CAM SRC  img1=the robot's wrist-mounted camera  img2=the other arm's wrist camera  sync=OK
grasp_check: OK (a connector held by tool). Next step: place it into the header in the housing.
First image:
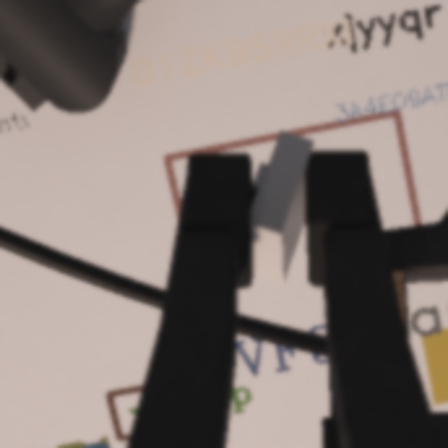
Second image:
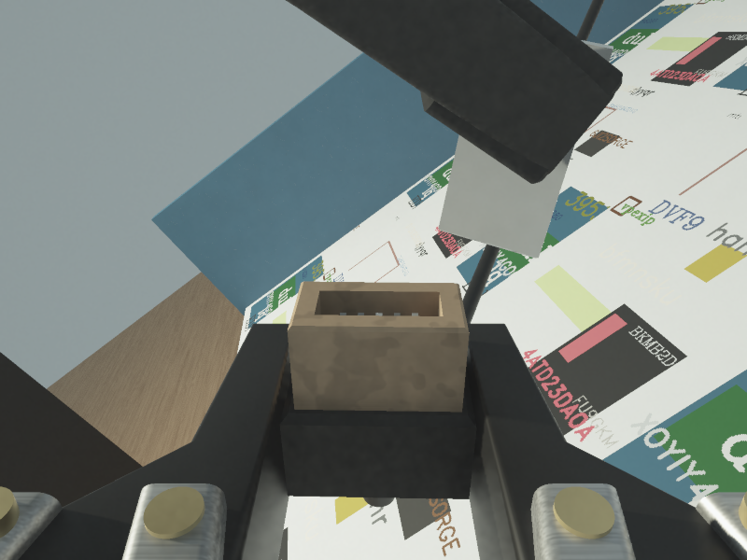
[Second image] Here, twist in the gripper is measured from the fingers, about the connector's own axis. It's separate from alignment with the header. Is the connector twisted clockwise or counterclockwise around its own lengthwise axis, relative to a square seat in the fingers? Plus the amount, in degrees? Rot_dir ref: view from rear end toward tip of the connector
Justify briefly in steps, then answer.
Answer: Across its tip, its midline runs from x=442, y=225 to x=540, y=253
Square in the fingers, that would run from x=440, y=231 to x=539, y=246
So it's rolled about 20° clockwise
Answer: Clockwise, 20°

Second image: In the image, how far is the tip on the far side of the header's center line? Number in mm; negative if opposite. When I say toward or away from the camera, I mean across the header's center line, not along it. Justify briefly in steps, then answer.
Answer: Tip at x=490, y=239, header at x=379, y=303
Gap along the axis ≈ 1.4 mm
Pushed straight in, it lands at x=489, y=249
Its miss has a component of 59.5 px farther from the camera
Scale that way ≈ 3.95 px/mm
Offset = 59.5 / 3.95 = 15.1 mm
Answer: 15.1

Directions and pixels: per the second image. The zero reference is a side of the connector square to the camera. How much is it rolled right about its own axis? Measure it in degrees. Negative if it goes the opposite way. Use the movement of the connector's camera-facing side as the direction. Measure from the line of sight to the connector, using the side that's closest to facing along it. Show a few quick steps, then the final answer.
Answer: Across its tip, its midline runs from x=442, y=225 to x=540, y=253
Square to the camera, that would run from x=441, y=226 to x=540, y=251
So it's rolled about 5° left
Answer: -5

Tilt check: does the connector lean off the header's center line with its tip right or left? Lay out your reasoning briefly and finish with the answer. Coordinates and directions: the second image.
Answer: Tip at x=490, y=239
10 mm back along its center line: x=510, y=164
If it were straight, that would be at x=497, y=163
The difference has a component of 12.8 px right
At about 8.4 px/mm, that's 12.8 / 8.4 = 1.5 mm
Its rear end leans asin(1.5 / 10) = 9° that way, so its tip points left
Answer: Left

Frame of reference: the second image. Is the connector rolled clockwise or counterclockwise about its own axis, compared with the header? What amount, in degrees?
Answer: Clockwise, 20°

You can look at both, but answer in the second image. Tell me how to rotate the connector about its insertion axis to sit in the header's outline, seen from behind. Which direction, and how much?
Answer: Counterclockwise, 20 degrees

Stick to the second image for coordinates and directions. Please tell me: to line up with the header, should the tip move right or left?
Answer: Left

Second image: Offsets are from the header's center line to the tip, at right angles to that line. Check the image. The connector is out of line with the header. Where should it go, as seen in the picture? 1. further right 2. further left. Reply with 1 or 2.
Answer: 2

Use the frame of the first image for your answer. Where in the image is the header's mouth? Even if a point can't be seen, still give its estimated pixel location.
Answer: x=375, y=335

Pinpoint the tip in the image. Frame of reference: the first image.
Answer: x=283, y=242

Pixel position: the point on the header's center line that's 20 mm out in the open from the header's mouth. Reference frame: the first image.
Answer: x=386, y=318

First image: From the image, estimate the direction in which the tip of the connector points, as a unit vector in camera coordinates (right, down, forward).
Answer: [0.01, 0.56, 0.83]

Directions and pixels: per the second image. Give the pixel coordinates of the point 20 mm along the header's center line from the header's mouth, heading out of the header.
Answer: x=378, y=119

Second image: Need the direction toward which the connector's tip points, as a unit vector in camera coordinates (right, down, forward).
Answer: [-0.15, 0.87, 0.47]

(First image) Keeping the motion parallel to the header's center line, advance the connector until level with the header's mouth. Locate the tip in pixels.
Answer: x=283, y=243
